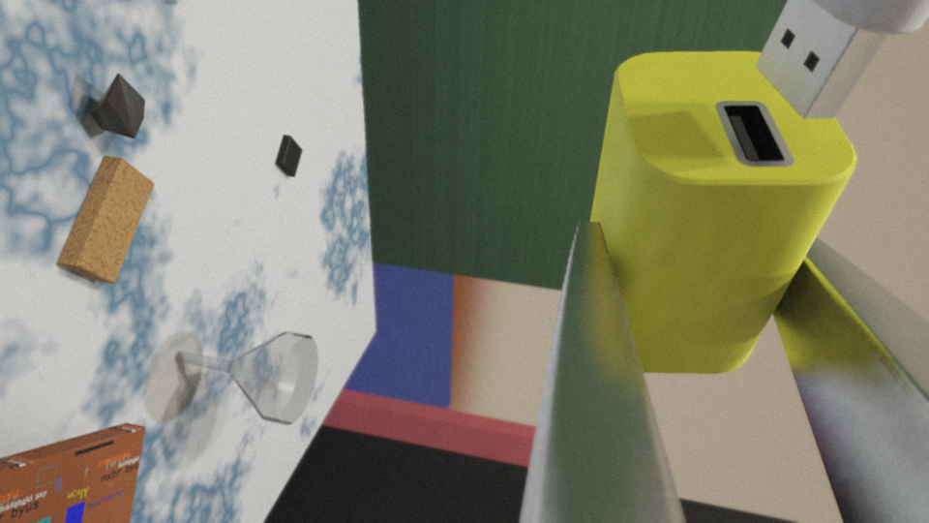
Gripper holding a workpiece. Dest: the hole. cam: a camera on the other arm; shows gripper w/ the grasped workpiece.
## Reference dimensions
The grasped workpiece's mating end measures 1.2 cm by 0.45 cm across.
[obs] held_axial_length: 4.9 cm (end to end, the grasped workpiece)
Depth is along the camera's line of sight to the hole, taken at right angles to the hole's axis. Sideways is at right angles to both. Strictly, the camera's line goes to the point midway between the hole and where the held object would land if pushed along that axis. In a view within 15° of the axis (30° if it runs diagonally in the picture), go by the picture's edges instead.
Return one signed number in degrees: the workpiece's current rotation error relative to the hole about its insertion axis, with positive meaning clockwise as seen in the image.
-12

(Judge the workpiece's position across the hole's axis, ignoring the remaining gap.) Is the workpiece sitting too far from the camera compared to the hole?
Yes

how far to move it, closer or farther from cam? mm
closer, 2 mm

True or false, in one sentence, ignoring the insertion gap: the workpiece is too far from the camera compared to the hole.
True, it is too far from the camera.

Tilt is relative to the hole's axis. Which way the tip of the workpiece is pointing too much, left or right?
It points too much to the left.

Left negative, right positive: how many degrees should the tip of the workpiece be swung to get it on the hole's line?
7°

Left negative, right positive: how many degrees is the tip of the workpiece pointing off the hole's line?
-7°

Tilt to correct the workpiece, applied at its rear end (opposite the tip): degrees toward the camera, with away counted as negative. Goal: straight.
4°

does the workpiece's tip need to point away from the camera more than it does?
yes

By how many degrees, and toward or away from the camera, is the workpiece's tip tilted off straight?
4 degrees, toward the camera.

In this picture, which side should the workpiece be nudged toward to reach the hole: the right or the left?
It should be nudged toward the left.

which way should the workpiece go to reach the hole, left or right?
left

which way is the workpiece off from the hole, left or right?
right
